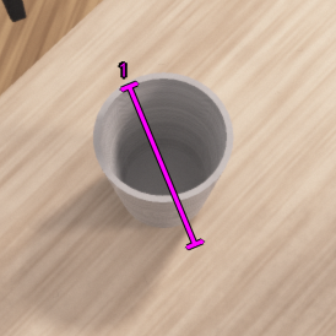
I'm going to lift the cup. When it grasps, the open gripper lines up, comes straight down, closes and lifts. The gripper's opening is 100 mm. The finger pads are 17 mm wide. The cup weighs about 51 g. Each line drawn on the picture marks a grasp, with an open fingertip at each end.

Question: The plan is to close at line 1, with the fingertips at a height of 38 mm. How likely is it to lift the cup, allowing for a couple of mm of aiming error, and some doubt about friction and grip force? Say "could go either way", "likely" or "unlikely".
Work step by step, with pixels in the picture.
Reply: Open fingertips: [129, 86] and [194, 244]
Way in: clear.
The fingers overlap it by 37 mm from their tips.
Width at the pads: 68 mm
Once gripped, the pads press on it head-on.
Weight: about 51 g
Center of mass: [163, 163], 2 mm horizontally from the middle of where it's gripped
The pads can hold that.
Answer: likely
